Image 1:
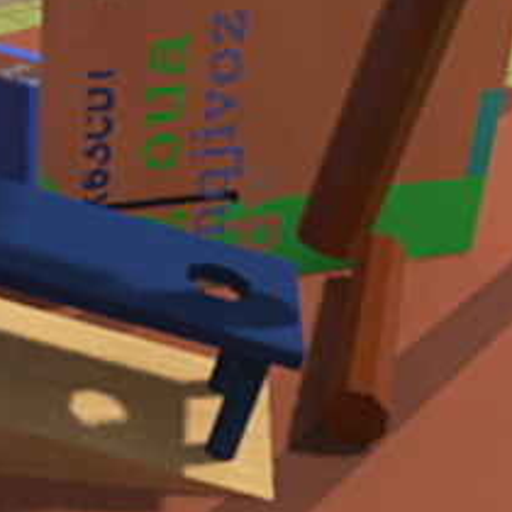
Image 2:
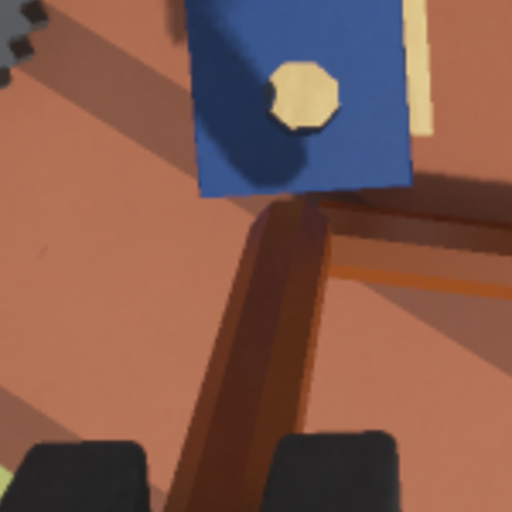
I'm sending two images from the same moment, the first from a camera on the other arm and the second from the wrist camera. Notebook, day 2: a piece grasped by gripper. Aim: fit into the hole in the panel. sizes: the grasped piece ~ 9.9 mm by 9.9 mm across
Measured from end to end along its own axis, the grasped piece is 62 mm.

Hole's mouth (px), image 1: (219, 280)
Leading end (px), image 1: (328, 242)
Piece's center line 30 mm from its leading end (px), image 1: (401, 56)
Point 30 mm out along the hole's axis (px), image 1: (282, 102)
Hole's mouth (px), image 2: (300, 99)
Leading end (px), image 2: (291, 237)
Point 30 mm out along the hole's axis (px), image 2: (271, 204)
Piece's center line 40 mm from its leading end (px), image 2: (240, 460)
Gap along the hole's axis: 11 mm
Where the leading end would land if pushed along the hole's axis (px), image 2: (300, 195)
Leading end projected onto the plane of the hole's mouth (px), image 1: (302, 307)
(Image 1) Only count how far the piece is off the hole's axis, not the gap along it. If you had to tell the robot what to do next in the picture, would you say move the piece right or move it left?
I'd say move it left.
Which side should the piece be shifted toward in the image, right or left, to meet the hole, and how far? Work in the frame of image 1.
Left, 13 mm
